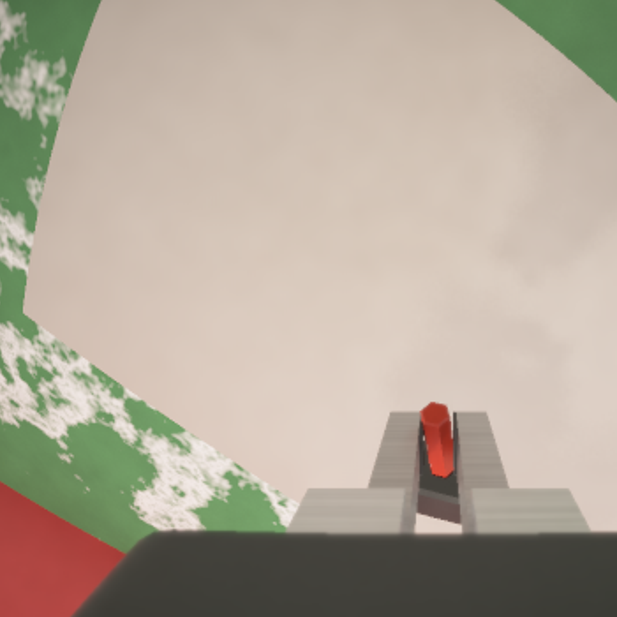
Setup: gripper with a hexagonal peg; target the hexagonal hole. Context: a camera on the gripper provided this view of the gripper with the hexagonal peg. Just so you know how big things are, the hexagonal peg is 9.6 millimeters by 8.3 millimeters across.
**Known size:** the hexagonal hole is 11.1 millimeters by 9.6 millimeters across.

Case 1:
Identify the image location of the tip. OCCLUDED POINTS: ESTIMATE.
x=442, y=466

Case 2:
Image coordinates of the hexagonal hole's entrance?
x=442, y=467

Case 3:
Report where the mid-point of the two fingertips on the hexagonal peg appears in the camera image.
x=438, y=433

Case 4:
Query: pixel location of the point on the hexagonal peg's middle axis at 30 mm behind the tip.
x=435, y=420

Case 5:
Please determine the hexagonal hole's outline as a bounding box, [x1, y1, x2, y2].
[429, 456, 456, 478]

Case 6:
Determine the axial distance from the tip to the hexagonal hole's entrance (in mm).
21.4 mm

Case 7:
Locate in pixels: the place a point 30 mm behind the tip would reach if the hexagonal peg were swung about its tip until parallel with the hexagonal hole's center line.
x=444, y=411

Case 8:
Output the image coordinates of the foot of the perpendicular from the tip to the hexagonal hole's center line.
x=443, y=434

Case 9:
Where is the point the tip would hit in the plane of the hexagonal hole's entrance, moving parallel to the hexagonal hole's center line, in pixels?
x=441, y=497

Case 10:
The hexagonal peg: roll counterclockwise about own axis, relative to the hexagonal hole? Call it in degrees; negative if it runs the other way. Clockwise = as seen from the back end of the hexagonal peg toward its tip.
0

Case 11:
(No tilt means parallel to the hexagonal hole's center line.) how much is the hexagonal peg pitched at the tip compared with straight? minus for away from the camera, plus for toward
-6°

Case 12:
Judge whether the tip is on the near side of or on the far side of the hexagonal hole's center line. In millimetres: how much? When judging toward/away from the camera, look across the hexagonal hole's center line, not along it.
near side, 13.8 mm

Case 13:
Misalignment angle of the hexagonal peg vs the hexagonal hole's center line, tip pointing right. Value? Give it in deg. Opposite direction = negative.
5
